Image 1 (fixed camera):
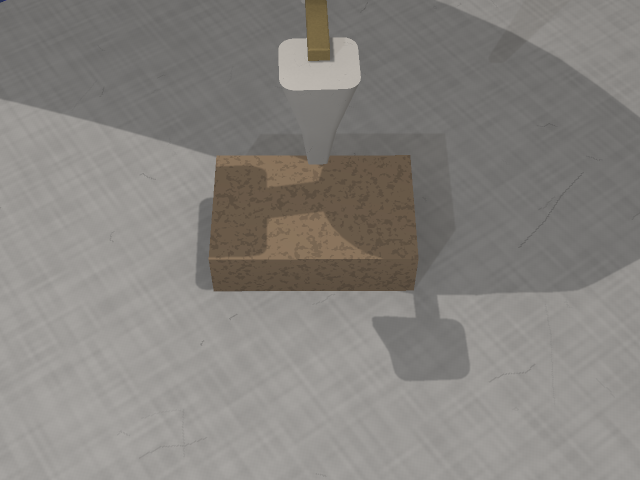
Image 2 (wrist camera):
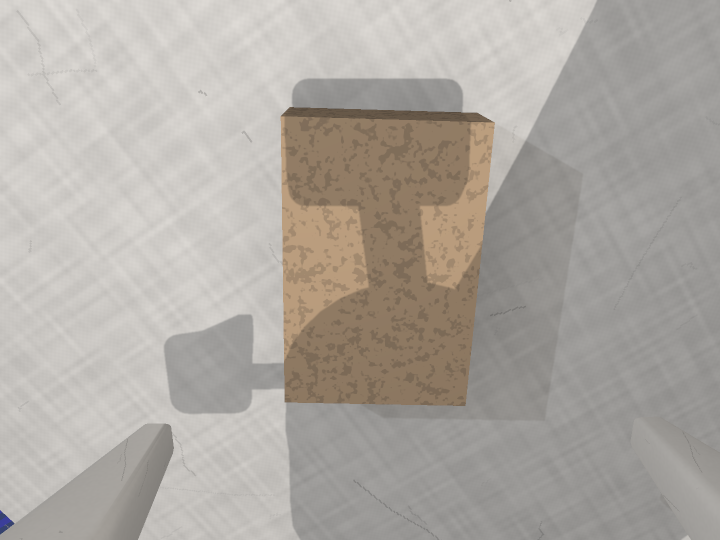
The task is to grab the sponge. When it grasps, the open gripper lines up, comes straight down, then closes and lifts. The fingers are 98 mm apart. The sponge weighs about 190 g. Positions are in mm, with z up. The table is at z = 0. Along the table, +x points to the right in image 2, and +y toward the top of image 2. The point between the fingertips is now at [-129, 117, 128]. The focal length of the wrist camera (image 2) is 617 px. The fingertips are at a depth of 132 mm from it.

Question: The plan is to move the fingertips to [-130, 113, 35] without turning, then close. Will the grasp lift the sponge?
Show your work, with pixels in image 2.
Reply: Open fingertips: [242, 290] and [517, 286]
Their height above the table: 35 mm
Way in: clear.
Between the pads: nothing. They close 4 mm short of it.
Answer: No.
